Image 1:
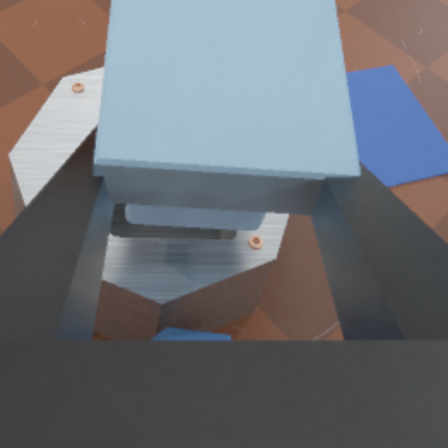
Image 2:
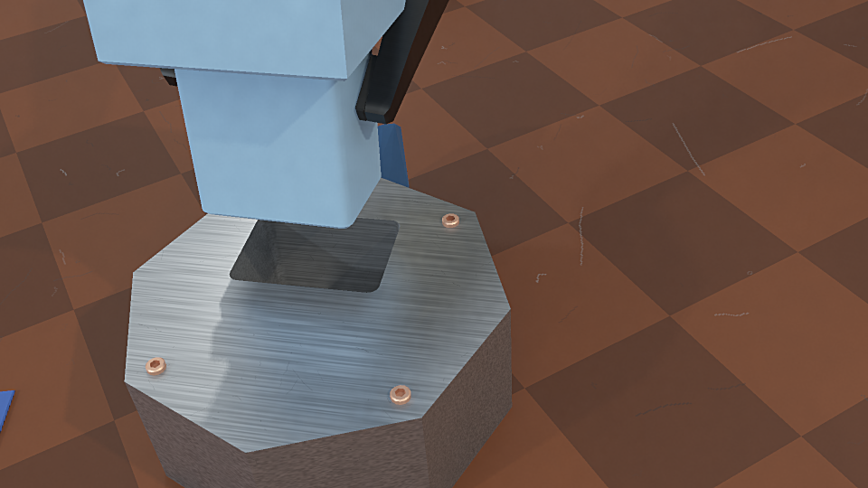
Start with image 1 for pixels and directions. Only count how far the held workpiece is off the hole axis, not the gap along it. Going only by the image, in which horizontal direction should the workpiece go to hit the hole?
Leftward

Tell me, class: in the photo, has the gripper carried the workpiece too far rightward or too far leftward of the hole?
It has carried it too far rightward.

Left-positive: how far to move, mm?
5.8 mm

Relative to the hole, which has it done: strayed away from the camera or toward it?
toward

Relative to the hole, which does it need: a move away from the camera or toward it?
away

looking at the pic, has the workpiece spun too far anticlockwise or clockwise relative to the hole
clockwise

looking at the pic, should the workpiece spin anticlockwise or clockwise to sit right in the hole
anticlockwise

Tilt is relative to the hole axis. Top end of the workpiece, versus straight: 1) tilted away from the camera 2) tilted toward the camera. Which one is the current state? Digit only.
2
